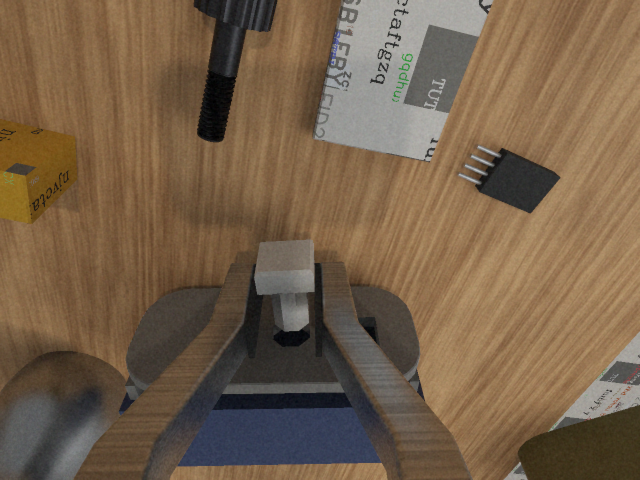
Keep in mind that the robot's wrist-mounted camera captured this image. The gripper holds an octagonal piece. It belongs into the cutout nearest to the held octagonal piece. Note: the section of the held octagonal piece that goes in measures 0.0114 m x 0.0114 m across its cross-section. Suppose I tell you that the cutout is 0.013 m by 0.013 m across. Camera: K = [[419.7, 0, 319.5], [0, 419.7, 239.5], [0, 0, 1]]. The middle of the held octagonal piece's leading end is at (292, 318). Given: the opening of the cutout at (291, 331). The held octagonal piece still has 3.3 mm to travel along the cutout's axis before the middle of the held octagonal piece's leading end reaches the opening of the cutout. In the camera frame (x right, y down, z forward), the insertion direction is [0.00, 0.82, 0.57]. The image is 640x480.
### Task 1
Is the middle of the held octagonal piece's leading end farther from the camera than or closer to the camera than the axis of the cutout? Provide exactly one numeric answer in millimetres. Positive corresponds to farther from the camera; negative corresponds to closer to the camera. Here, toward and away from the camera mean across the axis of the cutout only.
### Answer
2.9
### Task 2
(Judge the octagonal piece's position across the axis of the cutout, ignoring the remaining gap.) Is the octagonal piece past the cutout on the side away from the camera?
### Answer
Yes
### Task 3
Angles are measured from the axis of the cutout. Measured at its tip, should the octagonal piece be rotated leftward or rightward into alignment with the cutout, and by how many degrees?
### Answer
Leftward, 3°
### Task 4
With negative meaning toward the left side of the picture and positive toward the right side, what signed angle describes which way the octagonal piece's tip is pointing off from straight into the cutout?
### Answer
+3°
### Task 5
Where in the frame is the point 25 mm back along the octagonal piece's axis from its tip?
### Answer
(285, 261)
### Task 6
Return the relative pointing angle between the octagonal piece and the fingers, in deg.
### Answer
90 deg
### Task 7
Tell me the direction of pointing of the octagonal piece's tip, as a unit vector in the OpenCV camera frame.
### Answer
[0.05, 0.82, 0.57]
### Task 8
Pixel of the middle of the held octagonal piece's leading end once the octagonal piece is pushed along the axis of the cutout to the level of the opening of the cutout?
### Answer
(292, 325)
